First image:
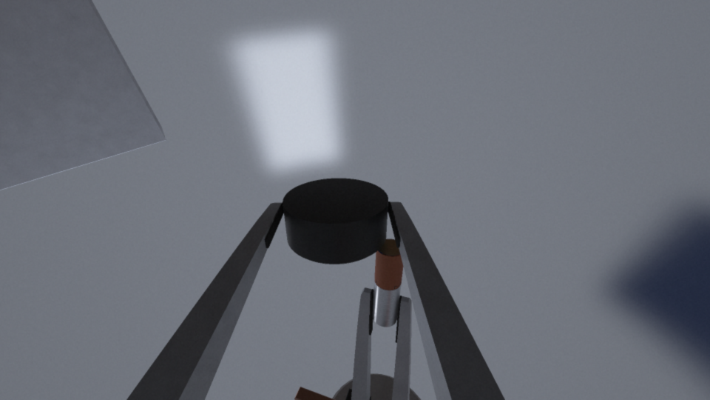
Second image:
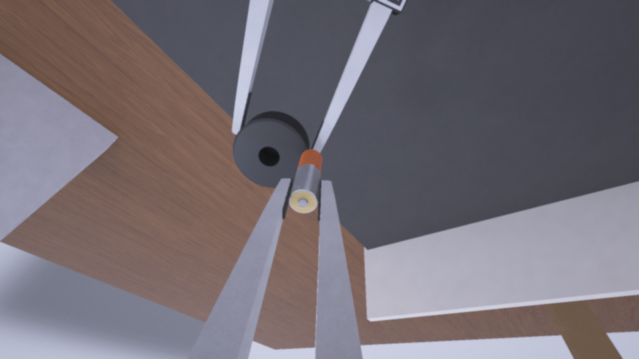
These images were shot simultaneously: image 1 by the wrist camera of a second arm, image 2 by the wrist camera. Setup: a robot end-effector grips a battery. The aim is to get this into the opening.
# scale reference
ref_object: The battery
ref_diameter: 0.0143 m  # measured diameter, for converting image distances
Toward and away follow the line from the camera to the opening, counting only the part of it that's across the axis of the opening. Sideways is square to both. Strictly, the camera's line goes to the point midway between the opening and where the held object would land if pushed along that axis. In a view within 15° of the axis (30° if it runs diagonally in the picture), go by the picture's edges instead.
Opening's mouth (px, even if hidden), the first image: (336, 234)
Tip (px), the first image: (390, 246)
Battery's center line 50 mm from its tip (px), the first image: (384, 316)
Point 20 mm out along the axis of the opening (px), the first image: (337, 264)
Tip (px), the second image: (311, 158)
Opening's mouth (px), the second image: (269, 156)
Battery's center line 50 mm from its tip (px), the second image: (303, 202)
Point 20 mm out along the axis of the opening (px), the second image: (261, 169)
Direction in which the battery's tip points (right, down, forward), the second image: [0.08, -0.49, 0.87]
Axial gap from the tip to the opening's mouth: 1.1 mm
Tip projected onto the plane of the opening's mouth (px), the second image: (311, 158)
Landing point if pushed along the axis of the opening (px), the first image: (390, 245)
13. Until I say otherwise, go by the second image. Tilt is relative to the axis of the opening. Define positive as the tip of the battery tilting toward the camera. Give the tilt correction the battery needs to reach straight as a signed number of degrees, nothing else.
-2
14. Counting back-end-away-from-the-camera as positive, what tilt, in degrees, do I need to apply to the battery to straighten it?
-2 degrees
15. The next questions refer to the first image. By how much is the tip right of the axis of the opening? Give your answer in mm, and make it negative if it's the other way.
27.7
